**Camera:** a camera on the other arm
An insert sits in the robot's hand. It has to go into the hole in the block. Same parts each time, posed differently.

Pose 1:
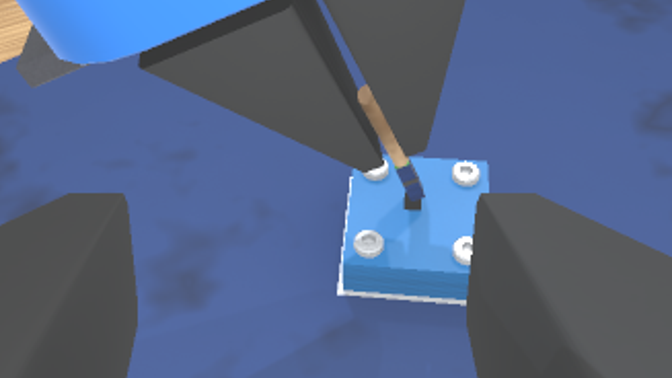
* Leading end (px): (416, 192)
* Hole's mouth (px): (412, 201)

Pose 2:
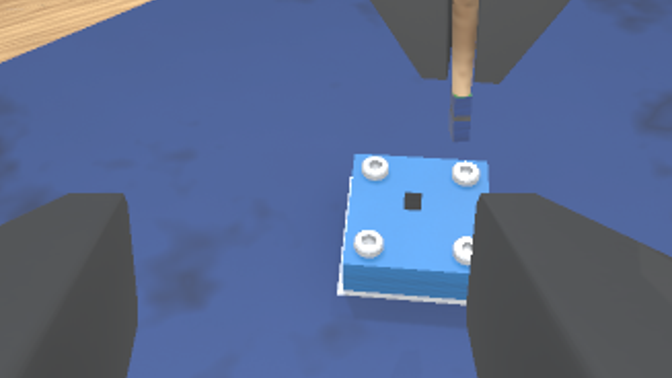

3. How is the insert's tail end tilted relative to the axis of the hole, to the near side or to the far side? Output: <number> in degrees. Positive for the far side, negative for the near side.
6
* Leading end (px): (458, 135)
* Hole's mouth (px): (412, 201)

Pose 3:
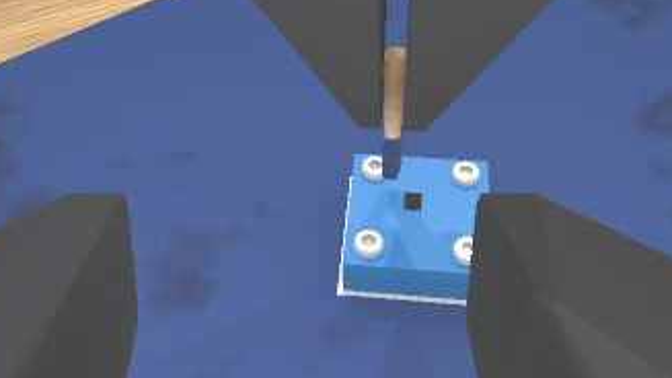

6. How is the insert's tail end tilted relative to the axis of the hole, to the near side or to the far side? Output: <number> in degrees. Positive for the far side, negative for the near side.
10
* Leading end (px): (391, 173)
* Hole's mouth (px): (412, 201)

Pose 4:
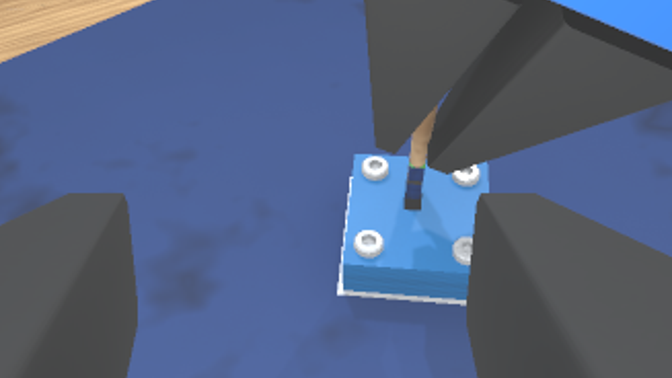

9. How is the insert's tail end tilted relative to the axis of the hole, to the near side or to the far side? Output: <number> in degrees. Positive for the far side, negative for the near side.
-3
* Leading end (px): (412, 191)
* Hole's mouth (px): (412, 201)

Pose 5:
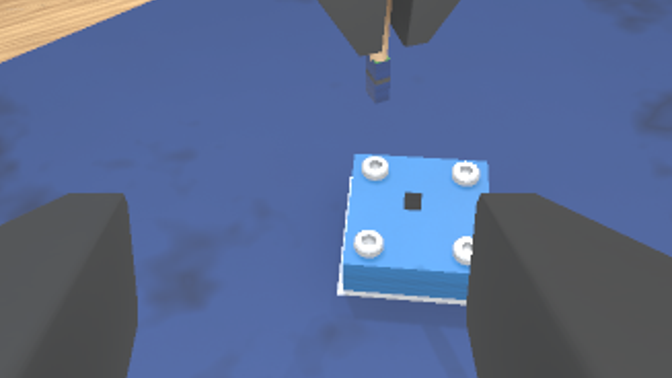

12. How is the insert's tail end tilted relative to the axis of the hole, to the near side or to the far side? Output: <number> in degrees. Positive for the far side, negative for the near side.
0
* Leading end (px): (377, 95)
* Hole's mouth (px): (412, 201)

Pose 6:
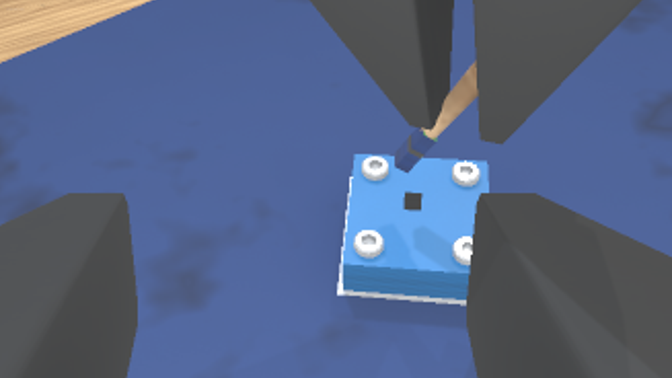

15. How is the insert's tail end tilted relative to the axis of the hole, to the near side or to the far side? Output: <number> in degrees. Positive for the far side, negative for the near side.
6
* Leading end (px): (400, 163)
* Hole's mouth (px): (412, 201)

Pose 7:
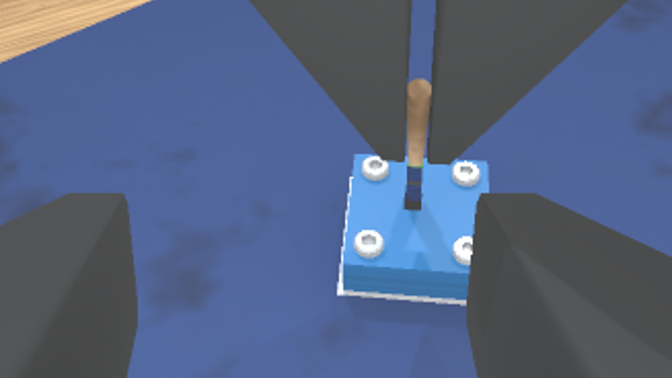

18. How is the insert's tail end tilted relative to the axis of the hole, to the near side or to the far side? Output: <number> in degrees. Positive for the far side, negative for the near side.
0
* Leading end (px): (413, 193)
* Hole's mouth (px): (412, 201)
